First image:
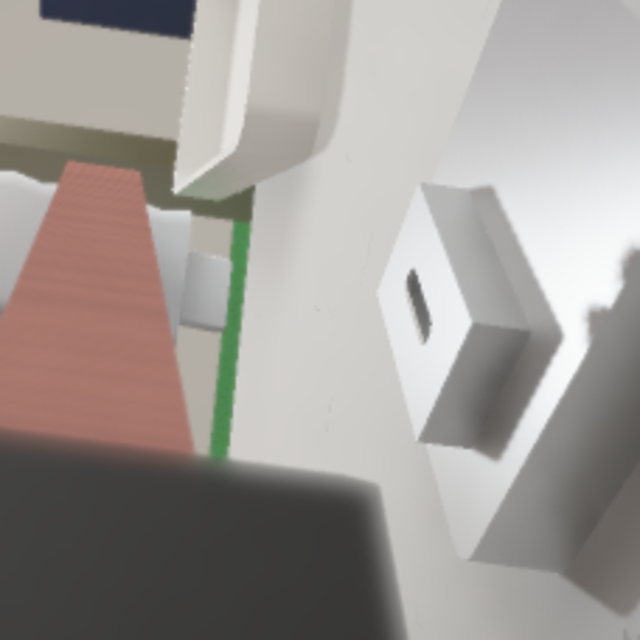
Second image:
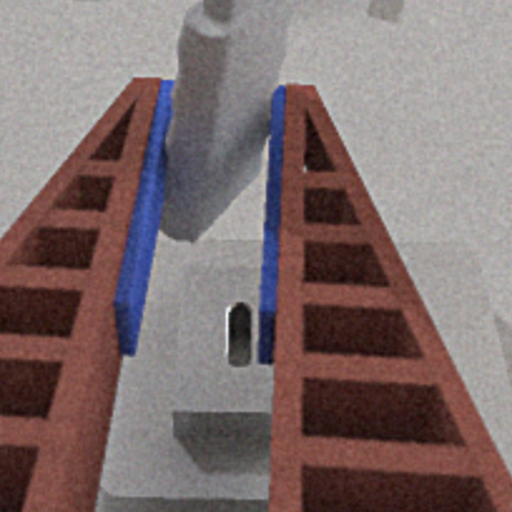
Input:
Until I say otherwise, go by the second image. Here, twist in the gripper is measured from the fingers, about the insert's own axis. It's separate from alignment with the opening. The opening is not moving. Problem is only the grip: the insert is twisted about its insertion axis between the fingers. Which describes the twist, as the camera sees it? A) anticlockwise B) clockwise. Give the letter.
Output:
B
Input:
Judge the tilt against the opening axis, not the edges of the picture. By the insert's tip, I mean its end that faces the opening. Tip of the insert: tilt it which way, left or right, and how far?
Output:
7° to the right
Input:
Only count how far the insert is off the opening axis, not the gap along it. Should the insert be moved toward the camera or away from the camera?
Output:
toward the camera
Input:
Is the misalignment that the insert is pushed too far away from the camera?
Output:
Yes
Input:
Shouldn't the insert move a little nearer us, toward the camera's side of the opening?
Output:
Yes
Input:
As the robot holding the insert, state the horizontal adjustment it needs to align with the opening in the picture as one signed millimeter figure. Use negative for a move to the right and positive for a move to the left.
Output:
-4 mm
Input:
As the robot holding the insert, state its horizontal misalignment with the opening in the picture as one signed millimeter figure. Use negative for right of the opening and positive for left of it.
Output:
+4 mm
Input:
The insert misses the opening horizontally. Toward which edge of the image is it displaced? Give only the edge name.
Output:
left
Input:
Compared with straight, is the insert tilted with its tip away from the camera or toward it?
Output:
It's tilted with its tip away from the camera.
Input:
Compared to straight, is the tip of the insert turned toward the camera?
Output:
No
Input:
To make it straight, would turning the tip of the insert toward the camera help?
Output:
Yes
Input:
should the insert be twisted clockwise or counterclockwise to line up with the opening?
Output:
counterclockwise
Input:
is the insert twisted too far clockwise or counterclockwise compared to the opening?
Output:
clockwise
